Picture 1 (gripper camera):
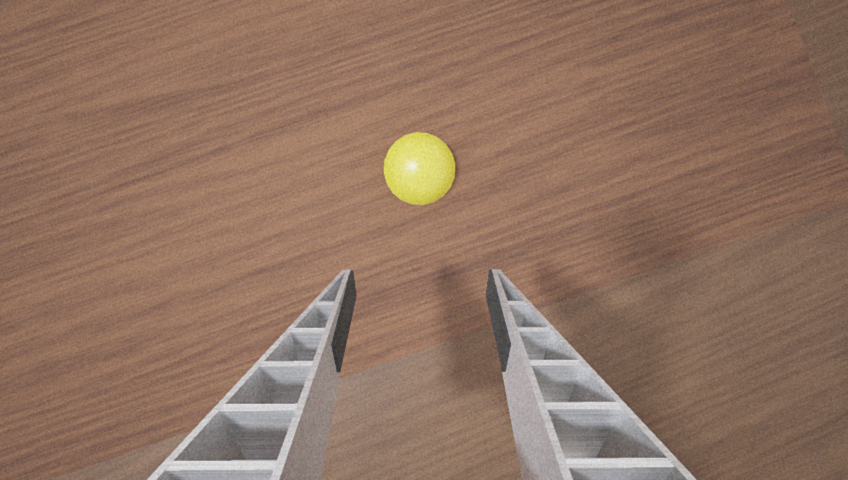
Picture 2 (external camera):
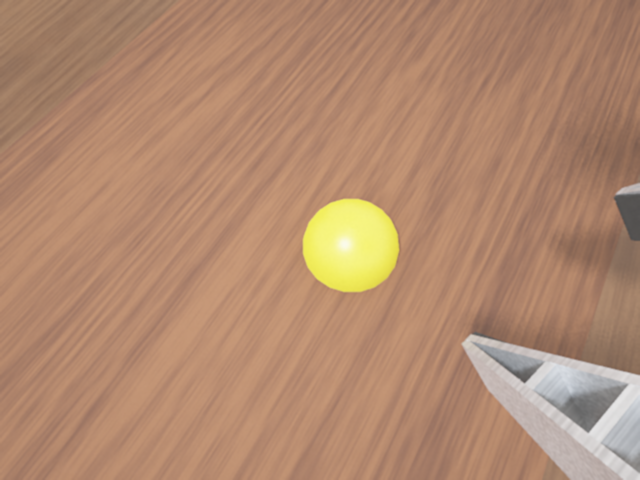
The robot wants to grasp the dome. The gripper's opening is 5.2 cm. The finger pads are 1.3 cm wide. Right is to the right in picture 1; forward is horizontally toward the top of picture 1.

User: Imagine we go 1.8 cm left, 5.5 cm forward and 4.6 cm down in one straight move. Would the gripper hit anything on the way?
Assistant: No.
